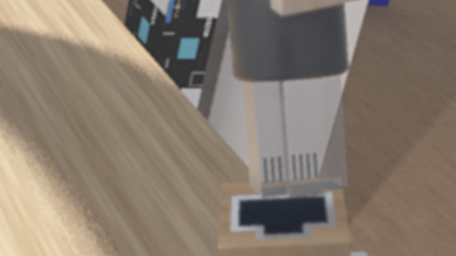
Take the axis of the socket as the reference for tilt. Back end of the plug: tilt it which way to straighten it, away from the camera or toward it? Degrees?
Toward the camera, 20°

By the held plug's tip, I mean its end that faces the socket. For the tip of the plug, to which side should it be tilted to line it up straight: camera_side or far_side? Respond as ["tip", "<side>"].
["tip", "far_side"]

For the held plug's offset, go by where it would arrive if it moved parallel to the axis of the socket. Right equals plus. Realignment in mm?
-2.3 mm
